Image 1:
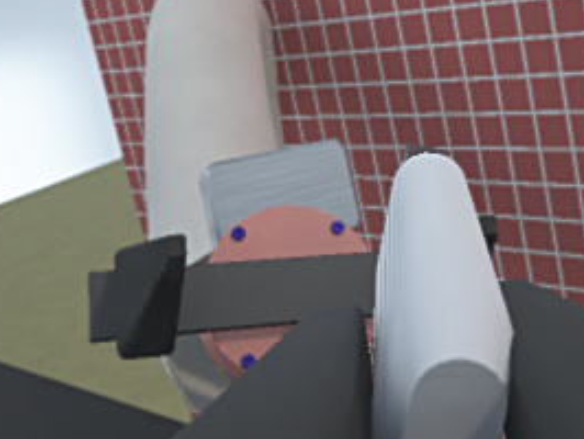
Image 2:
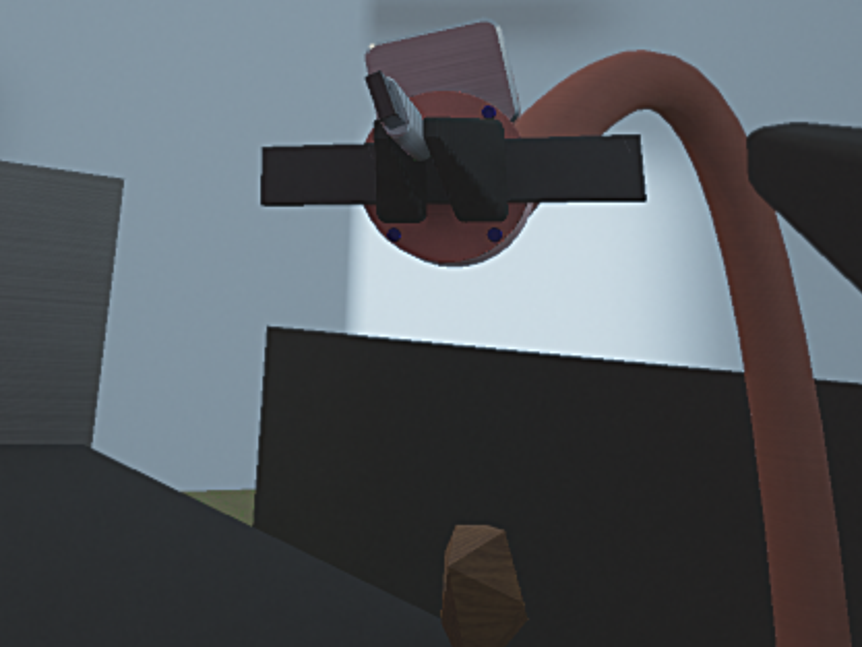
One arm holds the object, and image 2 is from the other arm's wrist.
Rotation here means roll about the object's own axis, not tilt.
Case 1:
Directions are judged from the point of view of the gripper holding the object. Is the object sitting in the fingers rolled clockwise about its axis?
yes
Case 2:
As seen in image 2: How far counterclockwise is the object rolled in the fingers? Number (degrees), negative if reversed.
19
